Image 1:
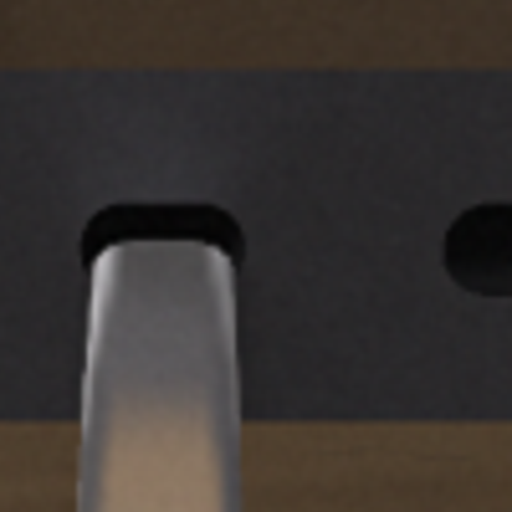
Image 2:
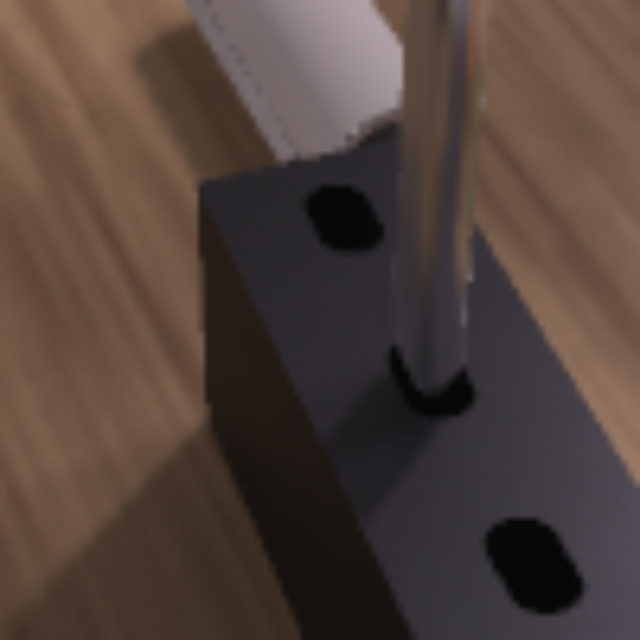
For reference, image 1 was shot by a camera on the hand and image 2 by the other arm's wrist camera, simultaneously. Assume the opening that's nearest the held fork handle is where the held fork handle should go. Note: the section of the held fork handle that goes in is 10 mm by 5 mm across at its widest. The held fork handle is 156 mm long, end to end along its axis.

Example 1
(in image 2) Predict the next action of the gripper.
It's lined up and straight, so push it straight in.

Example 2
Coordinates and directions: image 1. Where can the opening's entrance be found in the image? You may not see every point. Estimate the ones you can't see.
(162, 249)

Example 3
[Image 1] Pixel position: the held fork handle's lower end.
(163, 259)

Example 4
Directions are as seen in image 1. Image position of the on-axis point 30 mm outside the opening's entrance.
(161, 400)

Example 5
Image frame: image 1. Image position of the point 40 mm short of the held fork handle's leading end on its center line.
(160, 472)

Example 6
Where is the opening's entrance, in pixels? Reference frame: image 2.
(430, 377)

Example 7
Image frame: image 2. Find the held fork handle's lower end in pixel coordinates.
(425, 374)

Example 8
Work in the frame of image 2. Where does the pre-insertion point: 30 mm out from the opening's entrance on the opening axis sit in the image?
(445, 131)

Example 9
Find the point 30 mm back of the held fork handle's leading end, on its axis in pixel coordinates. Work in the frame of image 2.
(439, 126)

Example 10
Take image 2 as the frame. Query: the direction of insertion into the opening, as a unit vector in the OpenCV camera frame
[0.09, 0.68, 0.72]

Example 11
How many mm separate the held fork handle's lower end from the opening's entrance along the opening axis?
0.6 mm

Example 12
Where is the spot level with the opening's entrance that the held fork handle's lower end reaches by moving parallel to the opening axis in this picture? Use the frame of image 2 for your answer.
(425, 378)

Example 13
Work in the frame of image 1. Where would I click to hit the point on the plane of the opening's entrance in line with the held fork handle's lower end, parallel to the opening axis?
(163, 257)
